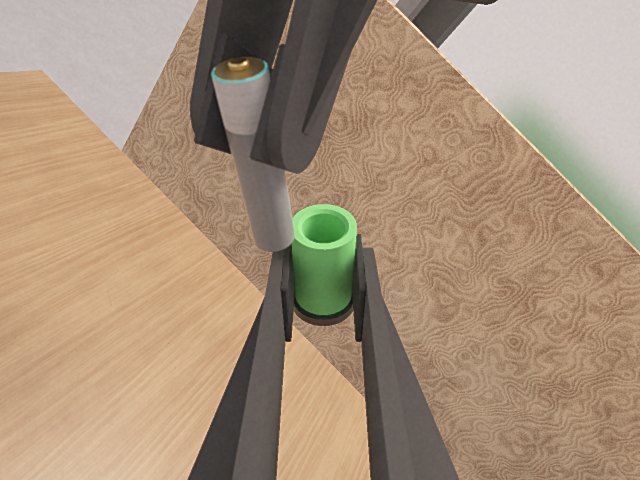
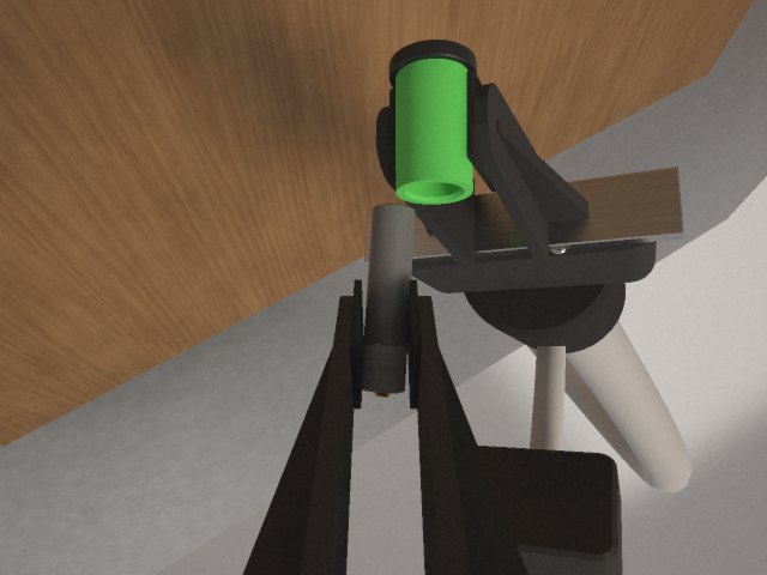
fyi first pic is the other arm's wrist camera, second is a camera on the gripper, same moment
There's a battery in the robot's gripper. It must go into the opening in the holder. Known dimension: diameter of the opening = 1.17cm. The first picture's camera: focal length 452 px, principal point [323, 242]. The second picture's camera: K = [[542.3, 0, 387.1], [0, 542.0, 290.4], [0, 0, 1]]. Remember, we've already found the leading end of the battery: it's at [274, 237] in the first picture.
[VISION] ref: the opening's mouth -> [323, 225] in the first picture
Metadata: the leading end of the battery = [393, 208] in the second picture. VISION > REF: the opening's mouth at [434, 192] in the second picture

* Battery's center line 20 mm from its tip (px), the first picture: [261, 173]
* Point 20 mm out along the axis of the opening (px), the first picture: [323, 161]
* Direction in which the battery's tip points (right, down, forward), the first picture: [0.07, 0.70, 0.71]
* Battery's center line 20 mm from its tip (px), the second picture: [388, 290]
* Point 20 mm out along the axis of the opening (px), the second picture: [435, 280]
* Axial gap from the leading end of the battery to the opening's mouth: 0.0007 m
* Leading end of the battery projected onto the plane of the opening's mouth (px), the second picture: [393, 206]
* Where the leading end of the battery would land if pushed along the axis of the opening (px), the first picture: [274, 239]
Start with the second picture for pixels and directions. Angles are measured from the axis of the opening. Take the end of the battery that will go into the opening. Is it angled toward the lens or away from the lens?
Toward the lens
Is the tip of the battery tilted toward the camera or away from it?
toward
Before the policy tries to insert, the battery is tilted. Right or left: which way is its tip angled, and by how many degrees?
Right, 4 degrees
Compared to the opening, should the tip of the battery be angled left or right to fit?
Left.
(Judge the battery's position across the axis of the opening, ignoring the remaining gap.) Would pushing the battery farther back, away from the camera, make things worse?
Yes
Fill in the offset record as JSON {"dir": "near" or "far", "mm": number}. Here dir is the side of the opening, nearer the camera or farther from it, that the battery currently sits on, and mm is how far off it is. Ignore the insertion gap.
{"dir": "far", "mm": 9.7}
